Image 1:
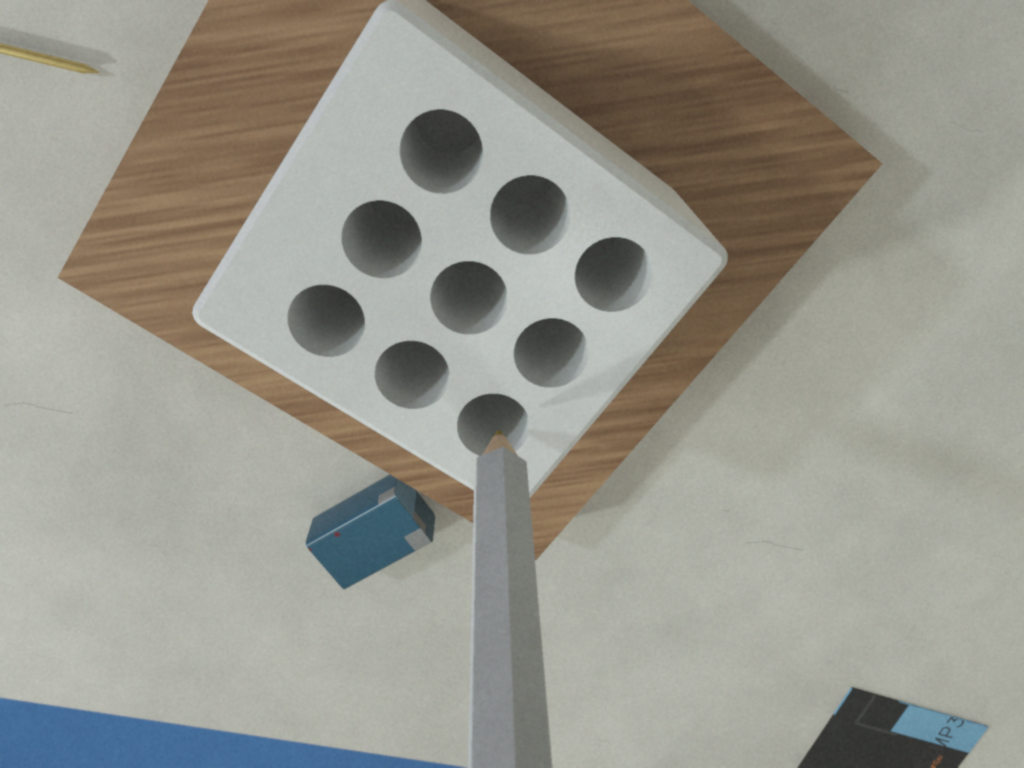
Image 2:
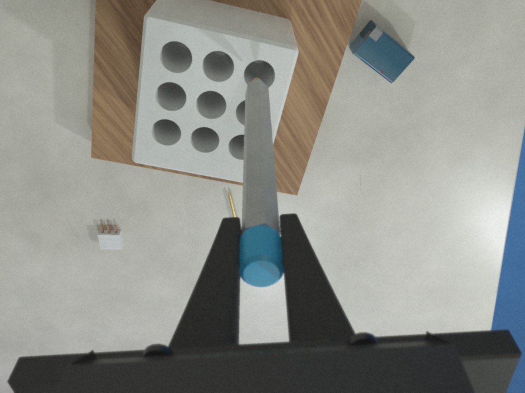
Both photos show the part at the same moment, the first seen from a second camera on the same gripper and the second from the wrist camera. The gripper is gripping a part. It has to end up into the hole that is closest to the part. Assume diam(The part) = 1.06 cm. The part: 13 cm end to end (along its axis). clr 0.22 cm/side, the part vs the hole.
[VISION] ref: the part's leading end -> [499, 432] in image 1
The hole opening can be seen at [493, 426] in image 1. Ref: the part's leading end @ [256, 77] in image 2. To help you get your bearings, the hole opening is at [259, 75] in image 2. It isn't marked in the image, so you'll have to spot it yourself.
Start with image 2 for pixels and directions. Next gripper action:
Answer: It's lined up and straight, so push it straight in.
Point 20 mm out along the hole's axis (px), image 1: [494, 475]
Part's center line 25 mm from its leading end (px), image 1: [501, 498]
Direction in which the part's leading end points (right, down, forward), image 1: [-0.03, -0.41, 0.91]
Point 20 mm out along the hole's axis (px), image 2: [260, 91]
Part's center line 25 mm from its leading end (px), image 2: [257, 98]
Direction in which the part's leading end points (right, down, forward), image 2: [-0.02, -0.57, 0.82]
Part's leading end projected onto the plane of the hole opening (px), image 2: [256, 74]
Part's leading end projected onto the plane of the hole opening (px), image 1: [498, 421]
